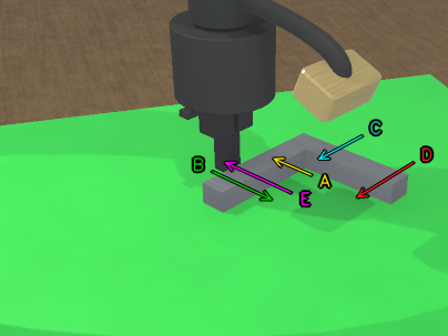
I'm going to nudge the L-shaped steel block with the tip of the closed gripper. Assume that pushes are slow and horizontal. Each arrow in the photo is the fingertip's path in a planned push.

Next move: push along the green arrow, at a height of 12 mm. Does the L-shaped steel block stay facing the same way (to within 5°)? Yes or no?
No
